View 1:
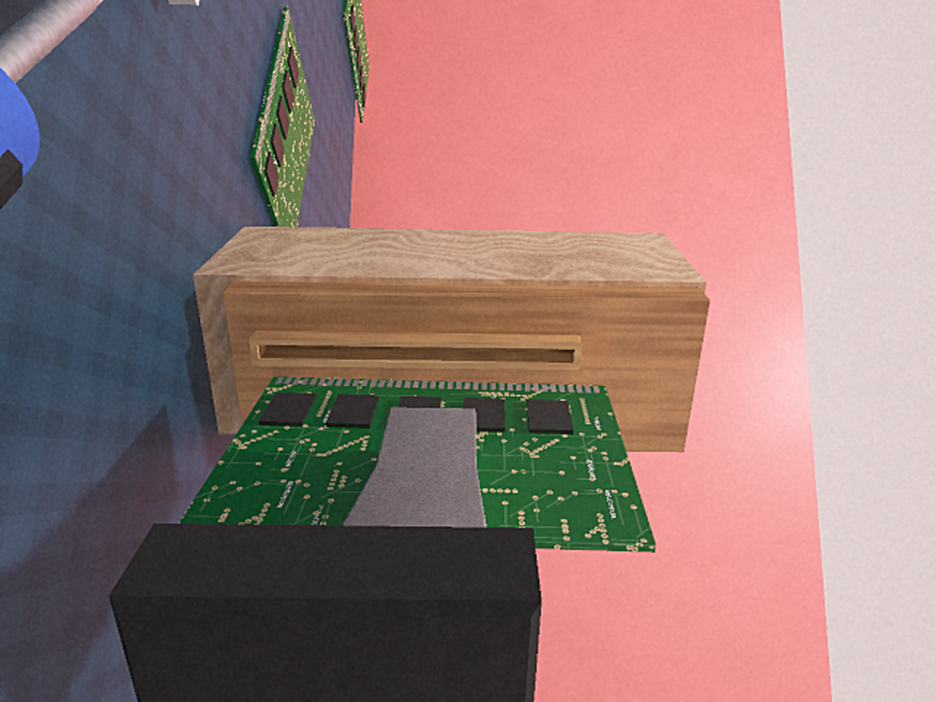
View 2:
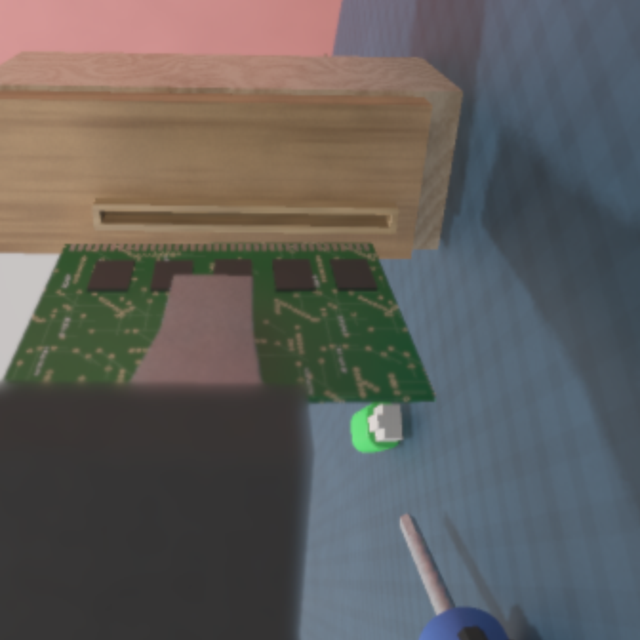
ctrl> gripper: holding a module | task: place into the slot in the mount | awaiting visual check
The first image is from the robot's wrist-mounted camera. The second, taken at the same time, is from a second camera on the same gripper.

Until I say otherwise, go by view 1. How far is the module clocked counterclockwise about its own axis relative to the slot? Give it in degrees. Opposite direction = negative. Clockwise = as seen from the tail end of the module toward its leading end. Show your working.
Across its leading end, its midline runs from (281, 379) to (597, 388)
Matched to the slot, that would run from (281, 379) to (597, 388)
So it's rolled about 0°
Final answer: 0

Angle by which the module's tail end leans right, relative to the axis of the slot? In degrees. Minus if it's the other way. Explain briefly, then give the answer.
Leading end at (438, 383)
10 mm back along its center line: (435, 404)
If it were straight, that would be at (437, 405)
The difference has a component of 1.5 px left
At about 4.48 px/mm, that's 1.5 / 4.48 = 0.3 mm
Its tail end leans asin(0.3 / 10) = 2° that way, so its leading end points right
Final answer: -2
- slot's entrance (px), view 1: (416, 354)
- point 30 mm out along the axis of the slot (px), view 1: (406, 414)
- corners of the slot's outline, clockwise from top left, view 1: (257, 345), (573, 349), (572, 363), (259, 358)
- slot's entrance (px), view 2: (245, 219)
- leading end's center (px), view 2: (220, 245)
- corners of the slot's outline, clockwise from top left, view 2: (99, 211), (390, 215), (389, 227), (100, 223)
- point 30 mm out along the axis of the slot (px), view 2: (245, 274)
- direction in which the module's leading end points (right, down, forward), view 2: [-0.03, -0.45, 0.89]
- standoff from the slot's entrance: 15.7 mm
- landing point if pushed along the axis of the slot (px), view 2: (222, 219)
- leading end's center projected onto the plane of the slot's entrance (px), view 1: (441, 354)

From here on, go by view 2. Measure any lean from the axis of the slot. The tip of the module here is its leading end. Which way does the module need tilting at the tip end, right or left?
Right
